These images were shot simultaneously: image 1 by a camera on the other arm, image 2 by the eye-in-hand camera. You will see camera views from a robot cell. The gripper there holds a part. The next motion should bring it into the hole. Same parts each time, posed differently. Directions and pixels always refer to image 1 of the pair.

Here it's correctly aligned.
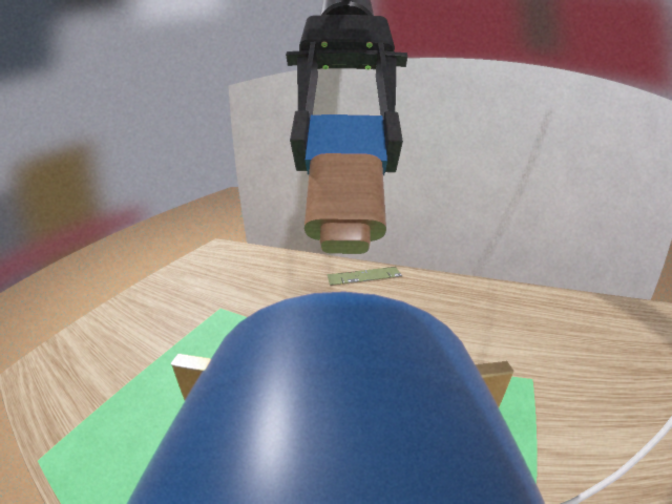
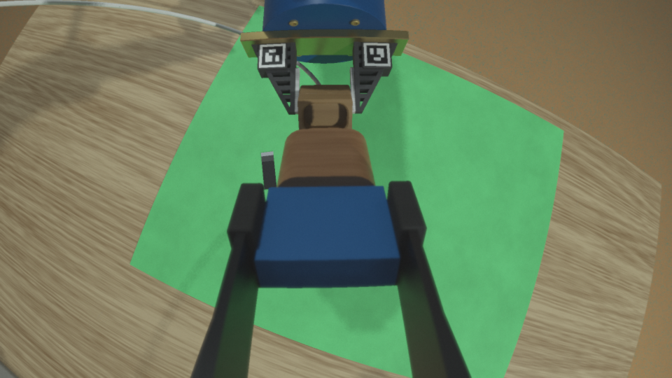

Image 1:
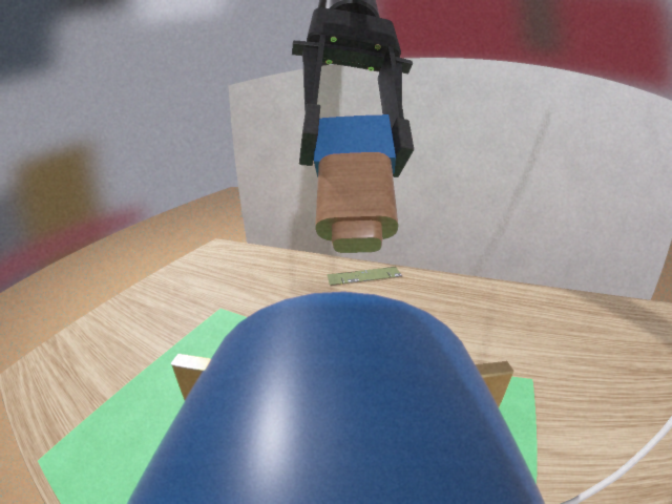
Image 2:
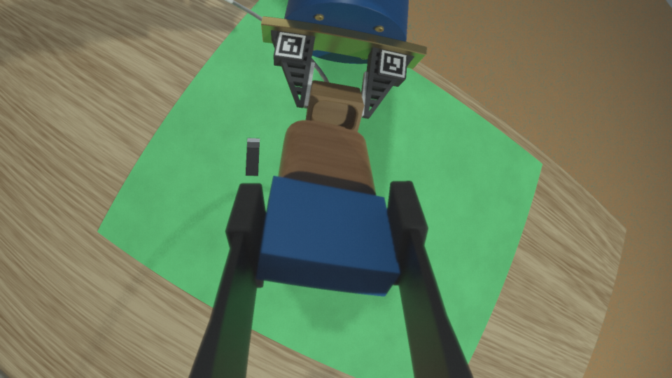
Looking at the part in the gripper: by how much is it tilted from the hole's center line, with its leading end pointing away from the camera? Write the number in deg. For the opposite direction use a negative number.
-2
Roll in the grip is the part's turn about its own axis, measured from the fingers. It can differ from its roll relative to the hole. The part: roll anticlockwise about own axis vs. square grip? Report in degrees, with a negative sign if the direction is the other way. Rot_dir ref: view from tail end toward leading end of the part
-15

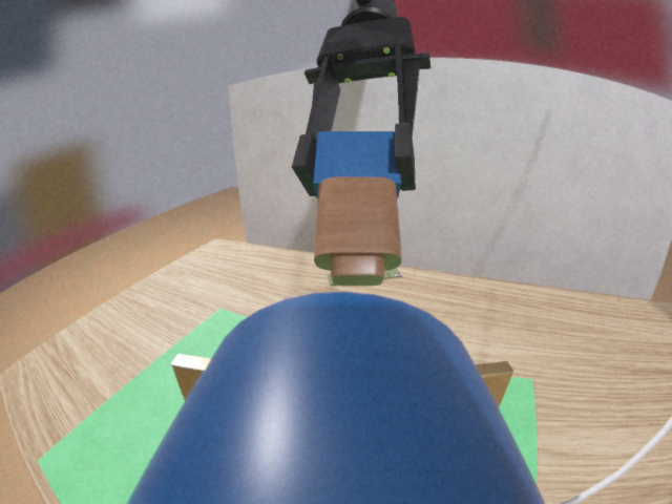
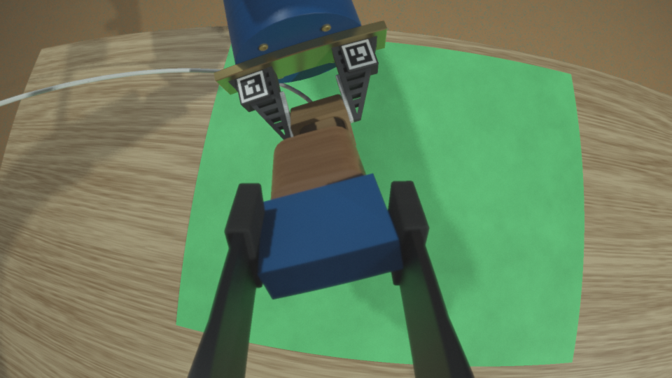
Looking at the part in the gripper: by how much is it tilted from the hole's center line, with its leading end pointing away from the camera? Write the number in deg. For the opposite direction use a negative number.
0
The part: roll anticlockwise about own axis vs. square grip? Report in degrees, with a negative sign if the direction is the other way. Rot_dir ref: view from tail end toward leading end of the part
+13

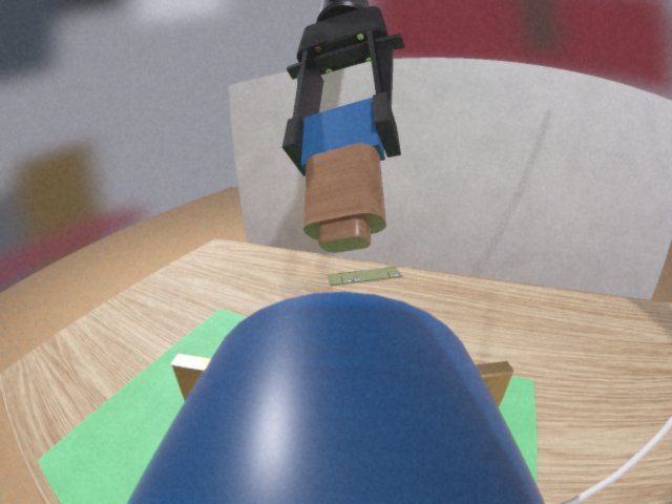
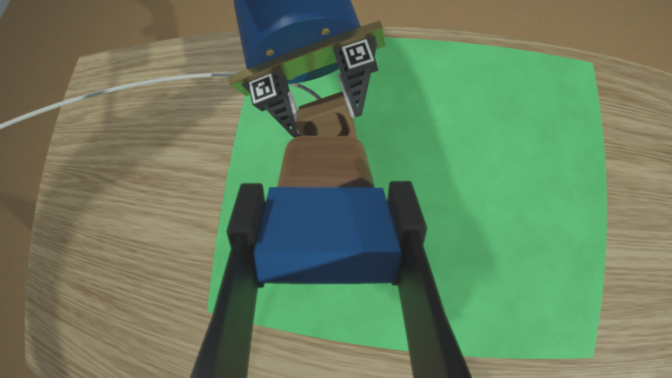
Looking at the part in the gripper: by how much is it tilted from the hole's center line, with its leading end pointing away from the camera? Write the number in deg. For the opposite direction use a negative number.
+3
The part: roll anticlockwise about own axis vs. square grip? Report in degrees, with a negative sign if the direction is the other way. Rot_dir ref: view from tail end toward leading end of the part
-2

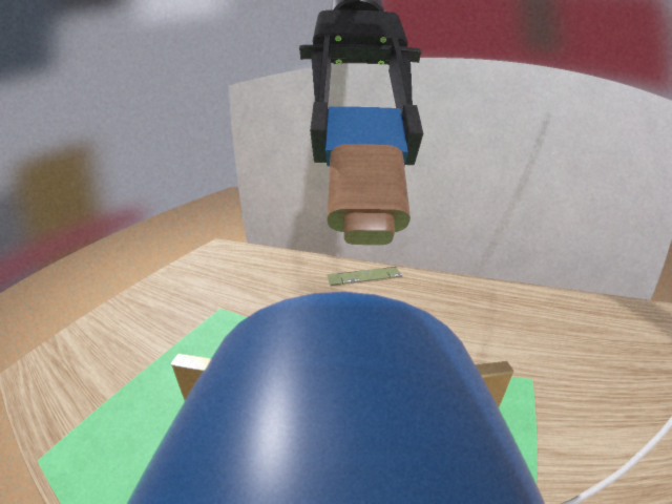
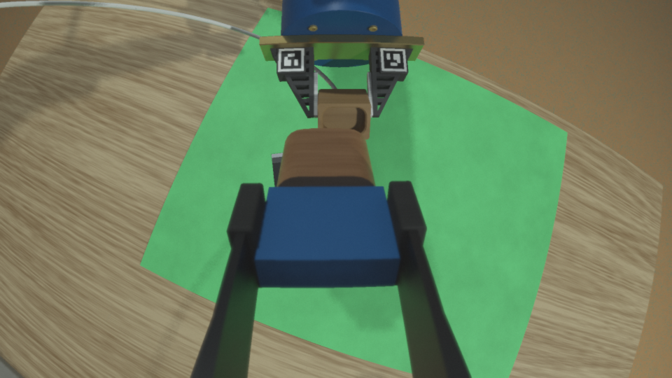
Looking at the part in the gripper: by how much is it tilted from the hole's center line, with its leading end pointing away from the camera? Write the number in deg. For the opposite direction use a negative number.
0
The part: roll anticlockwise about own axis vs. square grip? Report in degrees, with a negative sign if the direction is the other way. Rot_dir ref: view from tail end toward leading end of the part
-1

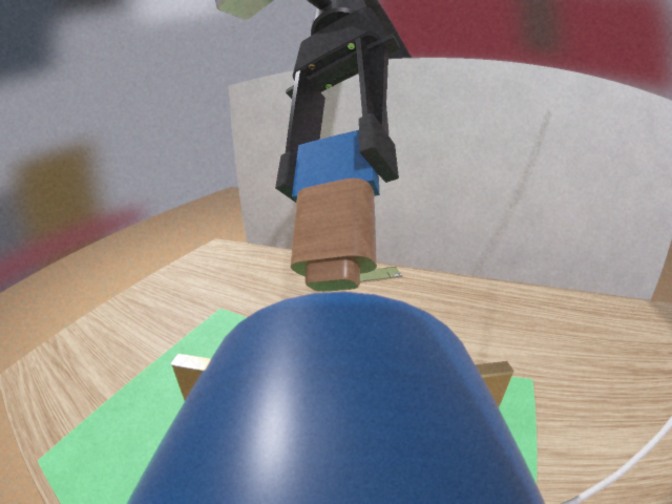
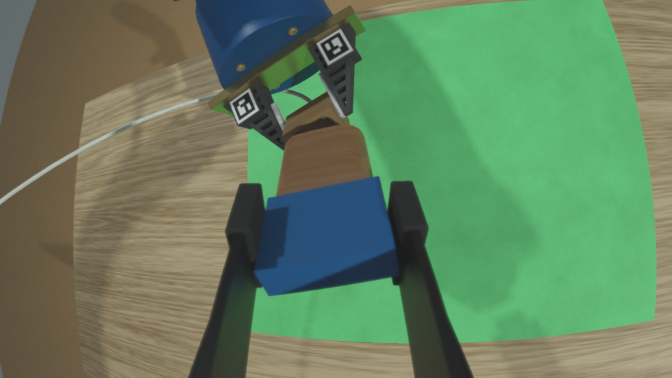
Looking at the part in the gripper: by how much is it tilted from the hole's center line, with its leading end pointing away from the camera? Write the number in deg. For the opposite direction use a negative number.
0
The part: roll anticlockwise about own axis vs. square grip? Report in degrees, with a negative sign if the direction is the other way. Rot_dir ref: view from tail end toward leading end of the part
+13
